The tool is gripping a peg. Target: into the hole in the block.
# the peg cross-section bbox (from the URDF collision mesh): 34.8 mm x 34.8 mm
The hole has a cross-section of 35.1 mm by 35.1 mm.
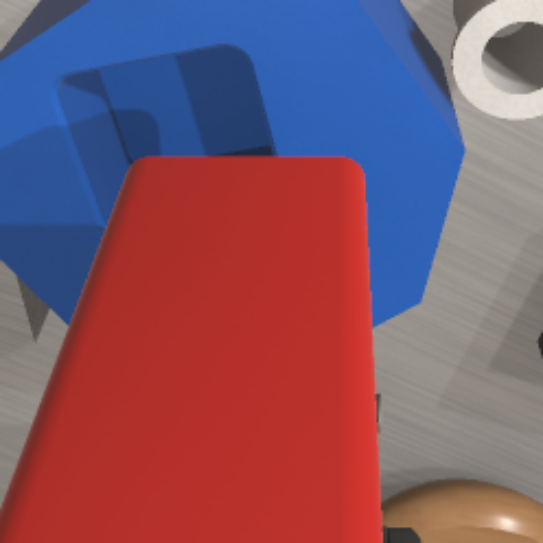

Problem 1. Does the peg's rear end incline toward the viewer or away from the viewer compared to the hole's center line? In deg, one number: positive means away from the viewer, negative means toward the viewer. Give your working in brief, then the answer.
If it were straight, the peg would be seen about 39° from end-on
It's seen about 40° from end-on
Its rear end leans 40 - 39 = 1° away from the viewer, so its leading end points toward the viewer
Final answer: 1
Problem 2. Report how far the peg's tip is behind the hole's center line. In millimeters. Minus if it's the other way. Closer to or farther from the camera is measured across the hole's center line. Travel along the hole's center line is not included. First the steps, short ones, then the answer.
Leading end at [249, 253], hole at [171, 147]
Gap along the axis ≈ 30.4 mm
Pushed straight in, it lands at [262, 146]
Its miss has a component of 18.6 px toward the viewer
Scale that way ≈ 4.67 px/mm
Offset = 18.6 / 4.67 = 4.0 mm
Final answer: -4.0
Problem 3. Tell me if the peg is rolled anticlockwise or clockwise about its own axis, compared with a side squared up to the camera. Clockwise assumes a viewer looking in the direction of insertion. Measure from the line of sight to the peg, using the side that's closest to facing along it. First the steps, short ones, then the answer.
Across its leading end, its midline runs from [134, 253] to [363, 253]
Square to the camera, that would run from [134, 239] to [362, 266]
So it's rolled about 9° anticlockwise
Final answer: Anticlockwise
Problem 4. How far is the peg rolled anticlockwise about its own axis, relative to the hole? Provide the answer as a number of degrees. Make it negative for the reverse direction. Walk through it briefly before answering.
Across its leading end, its midline runs from [134, 253] to [363, 253]
Matched to the hole, that would run from [139, 271] to [361, 234]
So it's rolled about 11° clockwise
Final answer: -11
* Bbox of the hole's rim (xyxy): [49, 44, 286, 240]
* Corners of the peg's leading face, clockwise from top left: [123, 156], [365, 155], [362, 340], [144, 340]
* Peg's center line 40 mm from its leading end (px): [216, 490]
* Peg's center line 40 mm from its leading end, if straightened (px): [219, 486]
